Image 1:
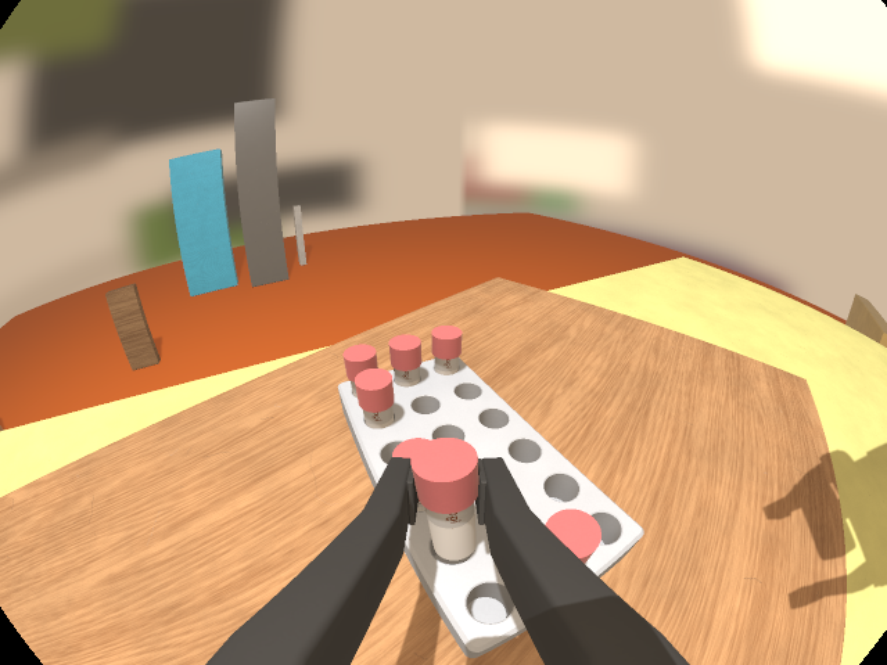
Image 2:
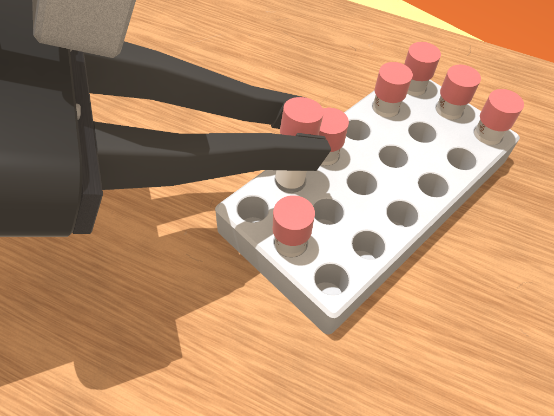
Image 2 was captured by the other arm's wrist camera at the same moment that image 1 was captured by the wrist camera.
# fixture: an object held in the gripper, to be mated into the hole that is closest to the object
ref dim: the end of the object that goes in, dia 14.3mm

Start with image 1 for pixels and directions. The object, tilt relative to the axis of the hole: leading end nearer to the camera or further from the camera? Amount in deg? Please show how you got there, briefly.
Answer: If it were straight, the object would be seen about 26° from end-on
It's seen about 32° from end-on
Its upper end leans 32 - 26 = 6° further from the camera, so its leading end points nearer to the camera
=> 6 deg nearer
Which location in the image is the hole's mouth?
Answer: (452, 545)
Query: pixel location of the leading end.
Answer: (454, 544)
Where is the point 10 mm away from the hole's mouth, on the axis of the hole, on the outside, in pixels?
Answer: (452, 532)
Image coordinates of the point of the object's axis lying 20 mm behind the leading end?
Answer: (450, 510)
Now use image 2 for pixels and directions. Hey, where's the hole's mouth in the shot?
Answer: (290, 179)
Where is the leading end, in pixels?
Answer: (289, 179)
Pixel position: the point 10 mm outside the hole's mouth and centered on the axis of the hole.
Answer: (291, 166)
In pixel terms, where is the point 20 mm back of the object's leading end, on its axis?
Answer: (295, 148)
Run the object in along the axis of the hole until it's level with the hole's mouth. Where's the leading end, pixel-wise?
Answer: (289, 181)
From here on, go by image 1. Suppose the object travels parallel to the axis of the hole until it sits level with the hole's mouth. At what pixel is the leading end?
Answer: (454, 546)
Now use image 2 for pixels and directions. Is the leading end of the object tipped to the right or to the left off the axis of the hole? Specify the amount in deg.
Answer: 4 deg left
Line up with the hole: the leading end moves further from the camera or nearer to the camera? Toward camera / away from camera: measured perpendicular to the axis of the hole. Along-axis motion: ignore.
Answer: further
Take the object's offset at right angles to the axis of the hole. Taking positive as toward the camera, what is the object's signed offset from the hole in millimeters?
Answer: +1.2 mm
